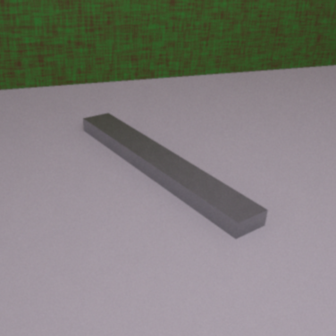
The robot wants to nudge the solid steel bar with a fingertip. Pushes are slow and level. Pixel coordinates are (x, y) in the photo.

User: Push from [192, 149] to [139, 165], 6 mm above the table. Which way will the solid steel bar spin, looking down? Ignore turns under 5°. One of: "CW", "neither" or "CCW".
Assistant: CCW
